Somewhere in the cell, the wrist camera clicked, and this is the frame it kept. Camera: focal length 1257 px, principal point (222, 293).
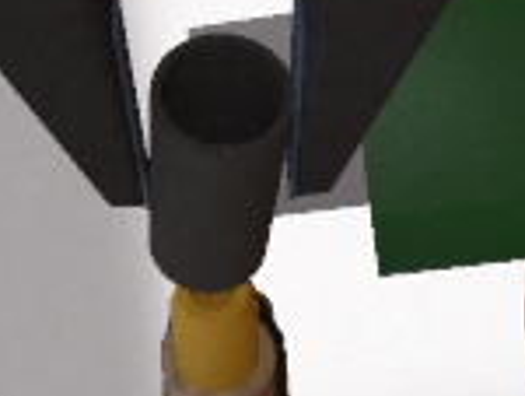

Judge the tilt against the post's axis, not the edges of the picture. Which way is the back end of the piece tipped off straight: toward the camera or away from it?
The back end is tipped toward the camera.

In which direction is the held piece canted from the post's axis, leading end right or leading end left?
left

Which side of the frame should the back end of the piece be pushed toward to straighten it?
Left
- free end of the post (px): (212, 290)
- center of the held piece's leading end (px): (208, 240)
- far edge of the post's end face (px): (209, 259)
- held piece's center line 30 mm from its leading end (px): (220, 118)
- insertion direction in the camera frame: [0.03, 0.49, 0.87]
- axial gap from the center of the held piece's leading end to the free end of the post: 14.0 mm
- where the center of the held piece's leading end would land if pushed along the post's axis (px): (212, 290)
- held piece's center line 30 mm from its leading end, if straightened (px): (196, 104)
